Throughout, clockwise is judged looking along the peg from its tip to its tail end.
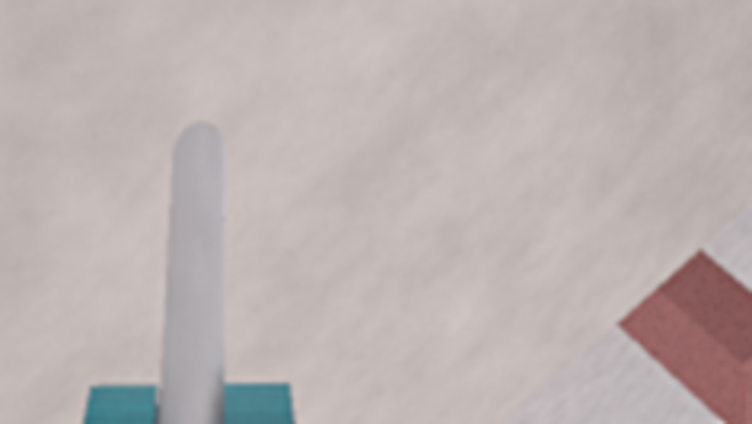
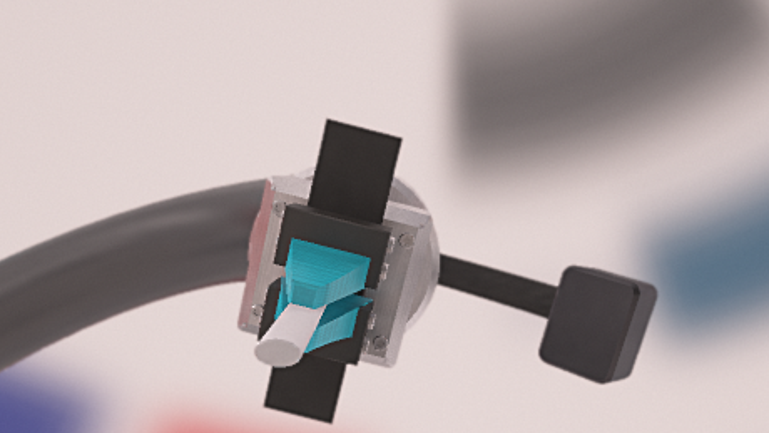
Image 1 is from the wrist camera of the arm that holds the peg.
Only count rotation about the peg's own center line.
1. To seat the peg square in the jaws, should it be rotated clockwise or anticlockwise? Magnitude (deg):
9.5 degrees clockwise
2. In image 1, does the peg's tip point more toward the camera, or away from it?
away
